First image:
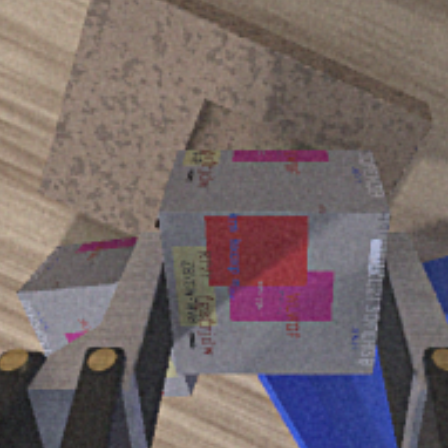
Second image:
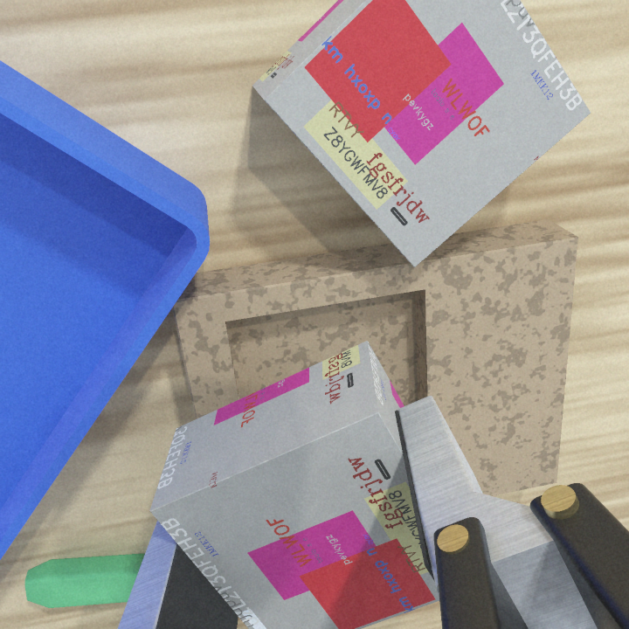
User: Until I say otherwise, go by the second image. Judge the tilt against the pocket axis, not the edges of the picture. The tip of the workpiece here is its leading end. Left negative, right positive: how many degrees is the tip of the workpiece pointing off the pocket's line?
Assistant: 10°

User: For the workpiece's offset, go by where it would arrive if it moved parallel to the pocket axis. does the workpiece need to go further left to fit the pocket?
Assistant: no

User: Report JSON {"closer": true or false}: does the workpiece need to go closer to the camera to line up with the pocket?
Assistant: {"closer": true}

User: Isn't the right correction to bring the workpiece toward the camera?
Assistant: Yes

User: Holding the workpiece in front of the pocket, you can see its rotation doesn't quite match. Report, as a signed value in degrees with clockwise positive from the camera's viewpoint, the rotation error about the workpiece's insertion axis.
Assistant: -23 degrees

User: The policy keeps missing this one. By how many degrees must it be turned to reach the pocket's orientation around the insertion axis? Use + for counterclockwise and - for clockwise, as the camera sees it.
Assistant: -23°
